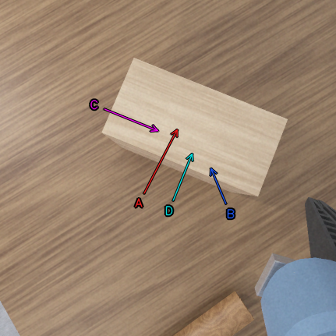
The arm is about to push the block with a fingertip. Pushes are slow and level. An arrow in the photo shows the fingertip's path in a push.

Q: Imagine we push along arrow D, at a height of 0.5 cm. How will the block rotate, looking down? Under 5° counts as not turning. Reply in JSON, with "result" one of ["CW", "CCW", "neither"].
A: {"result": "CCW"}
